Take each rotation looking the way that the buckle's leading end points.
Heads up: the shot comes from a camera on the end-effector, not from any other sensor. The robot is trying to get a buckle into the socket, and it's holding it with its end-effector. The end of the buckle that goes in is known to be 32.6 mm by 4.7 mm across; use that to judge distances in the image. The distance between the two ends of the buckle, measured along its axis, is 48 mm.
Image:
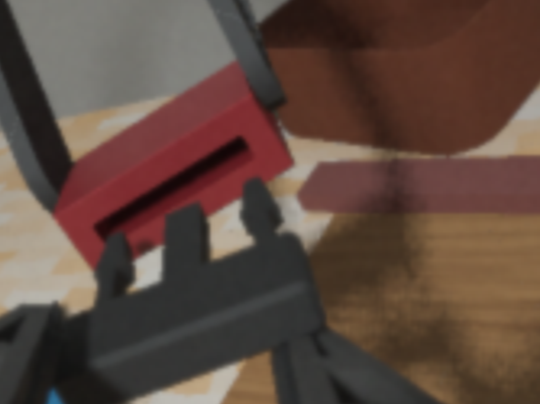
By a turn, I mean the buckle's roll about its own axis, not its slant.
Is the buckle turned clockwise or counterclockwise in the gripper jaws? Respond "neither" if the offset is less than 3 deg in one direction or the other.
counterclockwise
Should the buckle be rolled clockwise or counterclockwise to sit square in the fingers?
clockwise
